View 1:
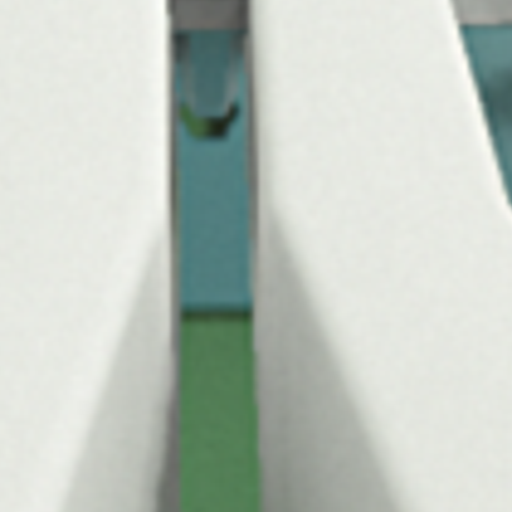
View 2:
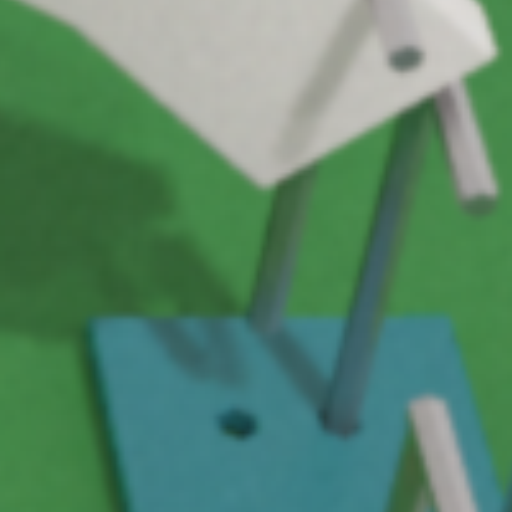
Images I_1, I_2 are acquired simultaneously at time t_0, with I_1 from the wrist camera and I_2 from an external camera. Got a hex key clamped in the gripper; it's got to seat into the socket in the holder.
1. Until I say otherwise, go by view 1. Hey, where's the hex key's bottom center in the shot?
(209, 92)

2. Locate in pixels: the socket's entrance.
(207, 111)

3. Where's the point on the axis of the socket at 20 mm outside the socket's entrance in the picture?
(206, 85)

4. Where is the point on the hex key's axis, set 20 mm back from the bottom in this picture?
(209, 60)

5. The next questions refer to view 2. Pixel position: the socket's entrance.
(237, 421)

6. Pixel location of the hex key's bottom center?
(262, 324)

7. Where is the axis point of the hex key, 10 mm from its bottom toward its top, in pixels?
(282, 242)

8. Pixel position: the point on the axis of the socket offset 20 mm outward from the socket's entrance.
(275, 260)

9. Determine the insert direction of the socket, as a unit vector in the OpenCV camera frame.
[-0.05, 0.78, 0.62]

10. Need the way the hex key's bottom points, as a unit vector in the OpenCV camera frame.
[-0.05, 0.78, 0.62]

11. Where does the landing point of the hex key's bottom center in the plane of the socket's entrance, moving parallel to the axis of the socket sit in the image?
(240, 423)

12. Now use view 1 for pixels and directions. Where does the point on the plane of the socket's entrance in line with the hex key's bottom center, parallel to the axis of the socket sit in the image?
(210, 108)

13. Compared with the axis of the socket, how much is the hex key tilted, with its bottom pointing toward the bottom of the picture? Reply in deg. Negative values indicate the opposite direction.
0.0
